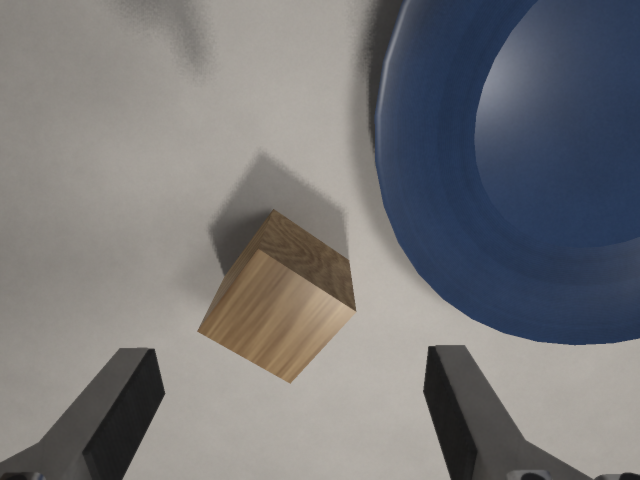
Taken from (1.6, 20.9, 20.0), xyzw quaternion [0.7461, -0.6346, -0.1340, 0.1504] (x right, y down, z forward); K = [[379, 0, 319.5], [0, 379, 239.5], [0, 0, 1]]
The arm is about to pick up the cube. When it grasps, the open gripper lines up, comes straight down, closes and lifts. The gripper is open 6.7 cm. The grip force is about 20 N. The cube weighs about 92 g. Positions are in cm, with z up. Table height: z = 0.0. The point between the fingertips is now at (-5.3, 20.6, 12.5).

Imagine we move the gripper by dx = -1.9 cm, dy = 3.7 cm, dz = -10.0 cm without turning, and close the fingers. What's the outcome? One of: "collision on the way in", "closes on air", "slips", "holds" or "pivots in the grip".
collision on the way in
